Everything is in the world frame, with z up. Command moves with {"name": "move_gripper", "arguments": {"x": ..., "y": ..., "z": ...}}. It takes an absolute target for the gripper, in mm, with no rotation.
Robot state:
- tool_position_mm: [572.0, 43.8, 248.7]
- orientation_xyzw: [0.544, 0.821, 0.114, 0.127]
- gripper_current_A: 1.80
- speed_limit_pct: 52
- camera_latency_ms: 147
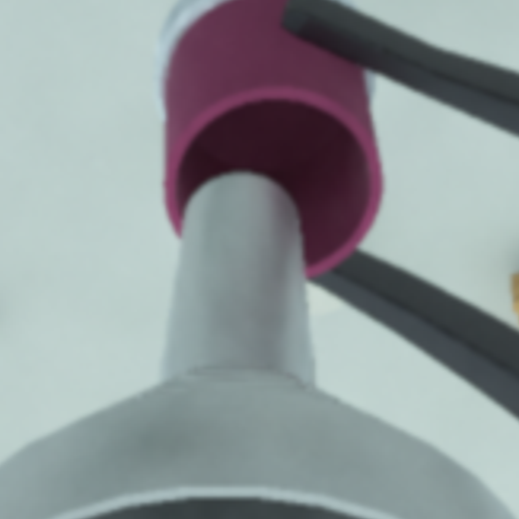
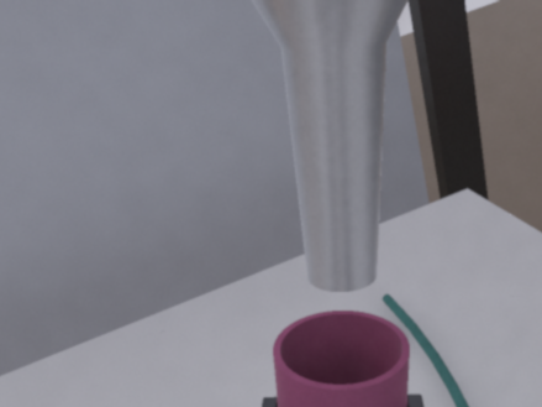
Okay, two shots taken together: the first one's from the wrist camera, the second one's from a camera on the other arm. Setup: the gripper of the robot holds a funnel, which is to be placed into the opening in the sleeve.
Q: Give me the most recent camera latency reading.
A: 147 ms
